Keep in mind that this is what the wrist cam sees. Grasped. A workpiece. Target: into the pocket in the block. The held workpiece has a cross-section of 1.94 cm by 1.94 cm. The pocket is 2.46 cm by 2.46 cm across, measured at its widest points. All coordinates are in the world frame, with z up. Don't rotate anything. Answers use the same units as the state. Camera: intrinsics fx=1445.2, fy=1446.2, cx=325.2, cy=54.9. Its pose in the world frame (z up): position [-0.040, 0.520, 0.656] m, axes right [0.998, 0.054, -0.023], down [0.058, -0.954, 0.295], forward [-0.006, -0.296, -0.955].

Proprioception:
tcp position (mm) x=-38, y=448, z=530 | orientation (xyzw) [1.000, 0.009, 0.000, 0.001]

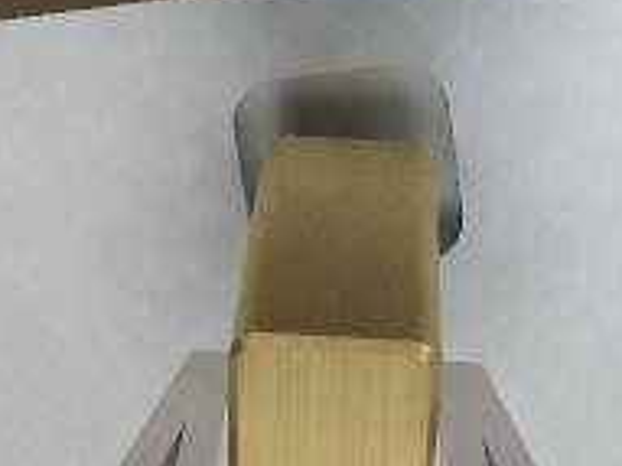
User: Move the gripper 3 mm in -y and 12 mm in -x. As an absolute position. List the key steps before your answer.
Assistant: Now at x=-38, y=448, z=530
Move by x=-12, y=-3, z=0
x: -38 - 12 = -50
y: 448 - 3 = 445
z: 530 + 0 = 530
=> x=-50, y=445, z=530

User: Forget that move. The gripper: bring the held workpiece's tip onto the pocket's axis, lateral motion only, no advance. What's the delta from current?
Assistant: x=0, y=3, z=0
